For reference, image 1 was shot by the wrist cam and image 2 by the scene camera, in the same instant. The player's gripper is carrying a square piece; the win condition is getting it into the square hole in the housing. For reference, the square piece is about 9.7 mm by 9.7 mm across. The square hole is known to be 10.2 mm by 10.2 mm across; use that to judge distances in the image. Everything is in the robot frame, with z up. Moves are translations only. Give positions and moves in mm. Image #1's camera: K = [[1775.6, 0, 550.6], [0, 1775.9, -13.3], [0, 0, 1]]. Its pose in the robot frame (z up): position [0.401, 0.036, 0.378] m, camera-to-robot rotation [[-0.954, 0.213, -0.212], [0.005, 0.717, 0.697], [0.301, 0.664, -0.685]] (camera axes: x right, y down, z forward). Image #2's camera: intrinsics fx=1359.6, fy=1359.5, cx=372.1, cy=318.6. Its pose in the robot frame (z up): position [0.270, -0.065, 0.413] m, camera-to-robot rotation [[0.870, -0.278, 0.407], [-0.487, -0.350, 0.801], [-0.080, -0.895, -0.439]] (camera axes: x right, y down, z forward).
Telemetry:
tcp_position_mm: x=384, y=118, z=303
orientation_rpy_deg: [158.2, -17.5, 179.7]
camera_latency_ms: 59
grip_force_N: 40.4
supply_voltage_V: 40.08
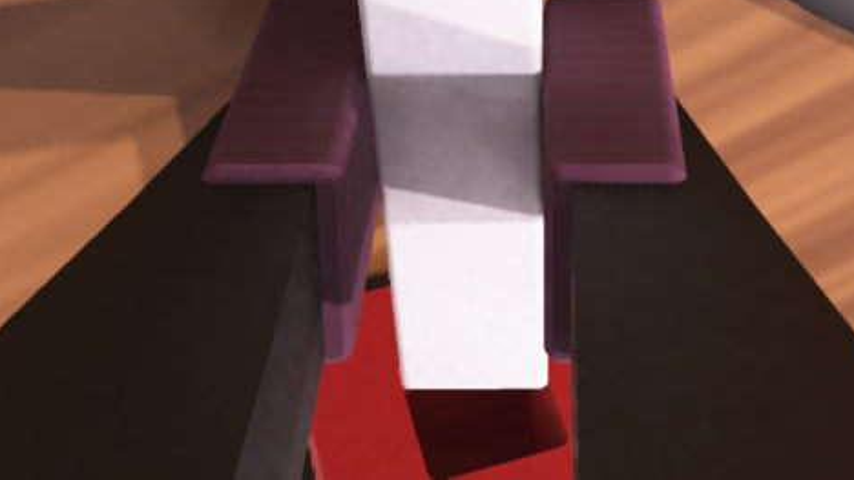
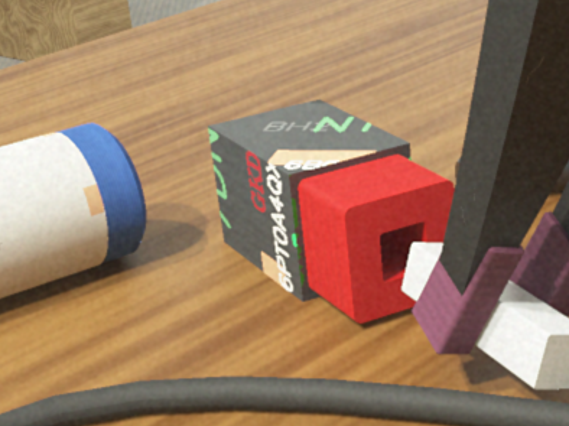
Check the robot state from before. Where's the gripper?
x=384, y=118, z=303
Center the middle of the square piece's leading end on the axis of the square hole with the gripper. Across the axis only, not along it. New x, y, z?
x=384, y=118, z=303
